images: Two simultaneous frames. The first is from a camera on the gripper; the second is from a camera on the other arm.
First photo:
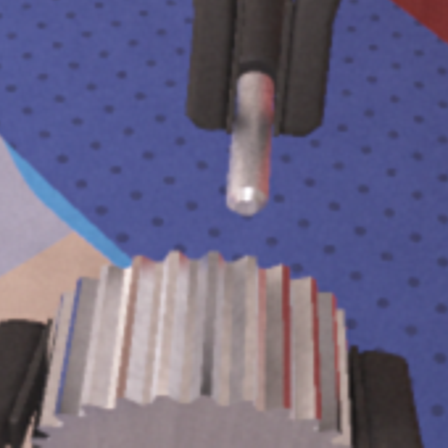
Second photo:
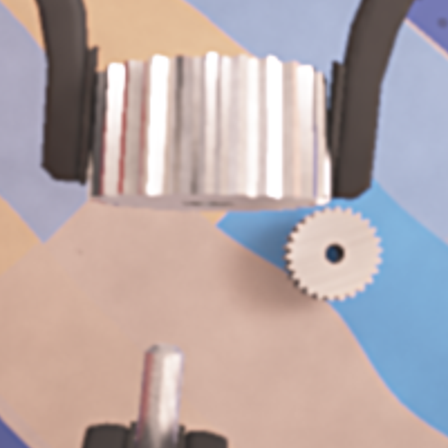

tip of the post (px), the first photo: (246, 207)
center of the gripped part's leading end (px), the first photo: (199, 332)
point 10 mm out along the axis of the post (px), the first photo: (241, 263)
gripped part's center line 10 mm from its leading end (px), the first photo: (195, 399)
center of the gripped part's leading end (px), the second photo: (207, 204)
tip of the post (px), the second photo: (165, 345)
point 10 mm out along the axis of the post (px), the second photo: (171, 280)
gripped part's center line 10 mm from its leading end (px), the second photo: (209, 139)
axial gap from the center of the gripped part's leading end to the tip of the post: 22 mm
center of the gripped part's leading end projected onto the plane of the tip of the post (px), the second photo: (195, 347)
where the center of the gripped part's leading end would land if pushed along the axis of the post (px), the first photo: (214, 203)
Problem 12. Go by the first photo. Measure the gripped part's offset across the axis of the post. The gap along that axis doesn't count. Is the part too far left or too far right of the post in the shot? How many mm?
Left, 4 mm
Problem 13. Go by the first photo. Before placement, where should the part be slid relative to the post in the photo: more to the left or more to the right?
It should be slid more to the right.
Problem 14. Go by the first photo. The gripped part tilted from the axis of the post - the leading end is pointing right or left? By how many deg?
2.8° left
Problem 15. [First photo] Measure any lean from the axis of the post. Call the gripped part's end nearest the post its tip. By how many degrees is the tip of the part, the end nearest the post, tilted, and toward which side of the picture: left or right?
2.8° to the left
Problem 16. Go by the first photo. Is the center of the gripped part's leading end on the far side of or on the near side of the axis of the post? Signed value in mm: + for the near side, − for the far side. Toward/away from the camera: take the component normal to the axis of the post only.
0
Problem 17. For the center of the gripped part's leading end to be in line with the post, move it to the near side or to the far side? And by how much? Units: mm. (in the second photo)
0 mm
